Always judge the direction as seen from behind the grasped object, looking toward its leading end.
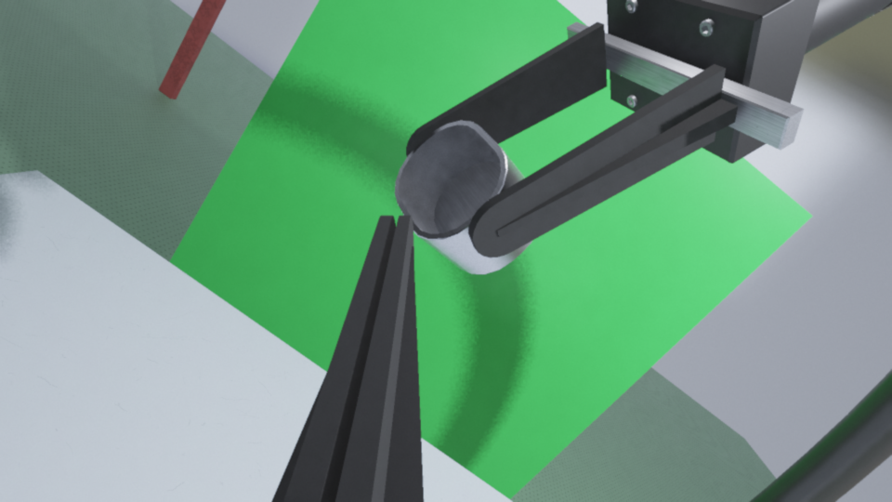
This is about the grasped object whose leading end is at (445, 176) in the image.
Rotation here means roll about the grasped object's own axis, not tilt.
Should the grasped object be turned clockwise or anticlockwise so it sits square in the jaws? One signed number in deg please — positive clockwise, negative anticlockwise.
2.6
